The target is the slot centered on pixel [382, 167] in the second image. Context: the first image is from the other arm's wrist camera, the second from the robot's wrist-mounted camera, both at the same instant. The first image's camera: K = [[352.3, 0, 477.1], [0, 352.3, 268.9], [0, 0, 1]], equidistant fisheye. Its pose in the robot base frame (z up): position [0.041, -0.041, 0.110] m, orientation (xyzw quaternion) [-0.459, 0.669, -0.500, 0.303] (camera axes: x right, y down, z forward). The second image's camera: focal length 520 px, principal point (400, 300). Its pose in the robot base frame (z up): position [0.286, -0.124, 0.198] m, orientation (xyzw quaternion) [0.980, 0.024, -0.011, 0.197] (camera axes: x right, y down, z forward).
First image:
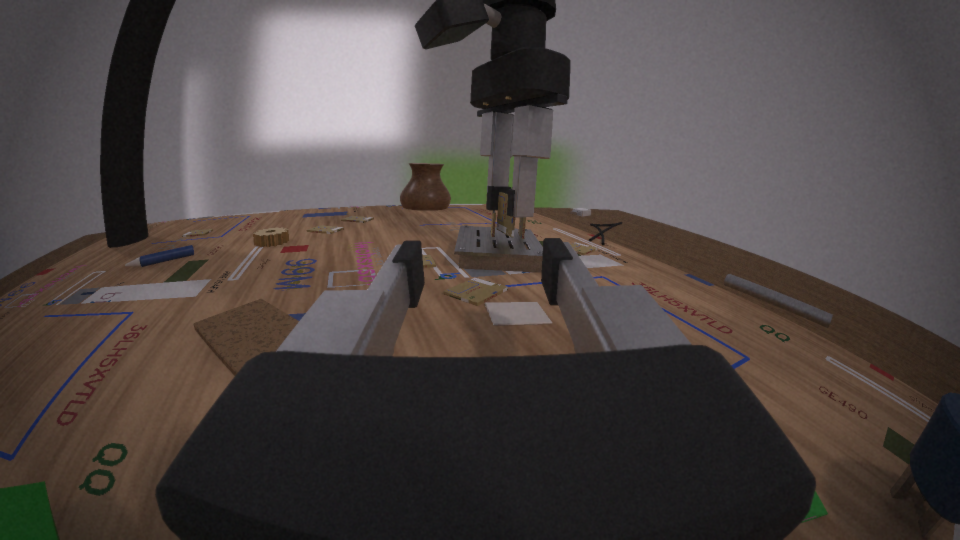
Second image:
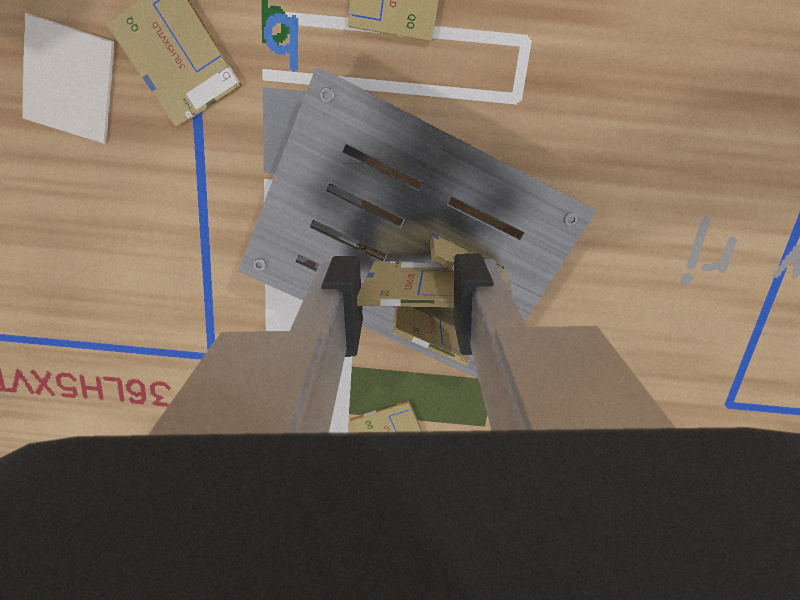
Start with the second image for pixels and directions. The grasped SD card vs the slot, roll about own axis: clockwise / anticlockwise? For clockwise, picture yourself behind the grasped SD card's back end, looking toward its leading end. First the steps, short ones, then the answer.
Across its leading end, its midline runs from (374, 264) to (453, 265)
Matched to the slot, that would run from (378, 247) to (449, 282)
So it's rolled about 27° anticlockwise
=> anticlockwise
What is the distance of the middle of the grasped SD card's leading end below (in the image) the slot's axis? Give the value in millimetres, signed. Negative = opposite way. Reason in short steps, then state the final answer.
Leading end at (413, 264), slot at (382, 167)
Gap along the axis ≈ 3.9 mm
Pushed straight in, it lands at (414, 260)
Its miss has a component of 92.8 px toward the bottom of the picture
Scale that way ≈ 3.3 px/mm
Offset = 92.8 / 3.3 = 28.1 mm
=> 28.1
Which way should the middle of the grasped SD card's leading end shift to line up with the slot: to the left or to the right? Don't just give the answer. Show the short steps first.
Leading end at (413, 264), slot at (382, 167)
Gap along the axis ≈ 3.9 mm
Pushed straight in, it lands at (414, 260)
Its miss has a component of 31.4 px to the right
Scale that way ≈ 3.35 px/mm
Offset = 31.4 / 3.35 = 9.4 mm
=> left
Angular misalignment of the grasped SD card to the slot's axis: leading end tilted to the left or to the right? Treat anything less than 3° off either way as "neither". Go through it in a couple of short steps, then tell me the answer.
Leading end at (413, 264)
30 mm back along its center line: (405, 300)
If it were straight, that would be at (413, 303)
The difference has a component of 7.6 px to the left
At about 4.03 px/mm, that's 7.6 / 4.03 = 1.9 mm
Its back end leans asin(1.9 / 30) = 4° that way, so its leading end points to the right
=> right
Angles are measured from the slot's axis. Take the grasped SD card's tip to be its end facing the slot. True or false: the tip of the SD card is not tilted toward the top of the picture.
True
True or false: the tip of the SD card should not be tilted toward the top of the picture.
False
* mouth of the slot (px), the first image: (478, 242)
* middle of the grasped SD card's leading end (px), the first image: (504, 233)
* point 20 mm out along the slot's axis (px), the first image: (479, 216)
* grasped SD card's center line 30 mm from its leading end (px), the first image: (507, 197)
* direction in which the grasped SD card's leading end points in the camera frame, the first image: [-0.05, 0.92, 0.38]
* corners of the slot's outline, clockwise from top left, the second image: (345, 144), (422, 182), (418, 190), (342, 152)
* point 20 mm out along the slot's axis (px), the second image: (377, 179)
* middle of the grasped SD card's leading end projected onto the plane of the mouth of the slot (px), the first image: (504, 238)
